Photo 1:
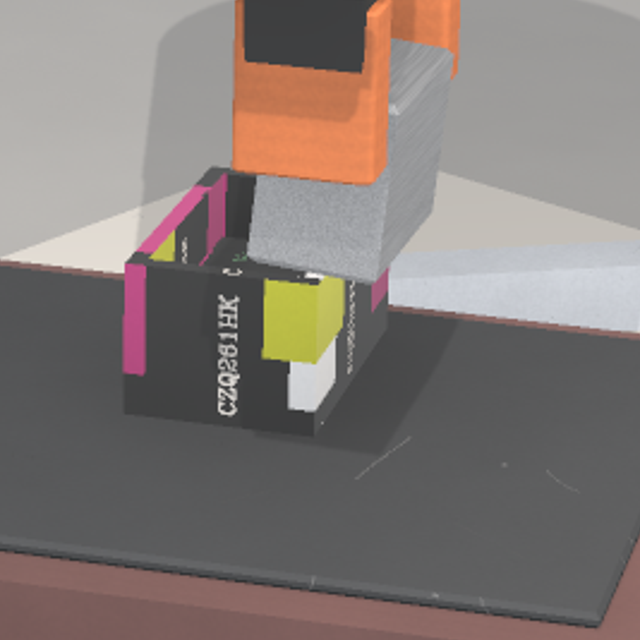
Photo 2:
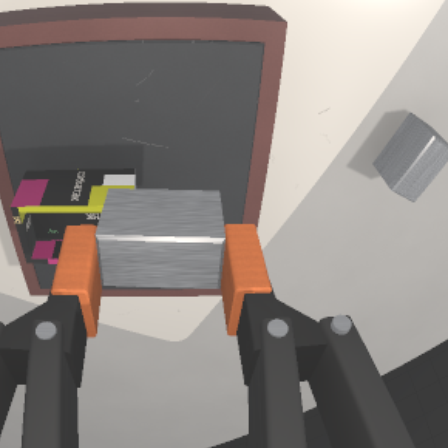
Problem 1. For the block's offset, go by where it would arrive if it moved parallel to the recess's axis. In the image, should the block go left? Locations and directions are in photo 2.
Yes
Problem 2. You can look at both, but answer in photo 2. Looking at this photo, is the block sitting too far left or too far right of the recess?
It's sitting too far right.
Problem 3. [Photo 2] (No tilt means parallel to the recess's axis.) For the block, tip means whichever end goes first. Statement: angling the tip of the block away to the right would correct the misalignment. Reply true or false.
false
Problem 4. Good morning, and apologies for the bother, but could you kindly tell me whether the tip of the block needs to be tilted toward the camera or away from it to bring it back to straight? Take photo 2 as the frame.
Toward
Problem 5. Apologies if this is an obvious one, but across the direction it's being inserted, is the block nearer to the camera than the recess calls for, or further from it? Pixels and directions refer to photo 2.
nearer
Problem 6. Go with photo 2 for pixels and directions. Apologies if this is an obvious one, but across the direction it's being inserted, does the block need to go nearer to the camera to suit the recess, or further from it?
further
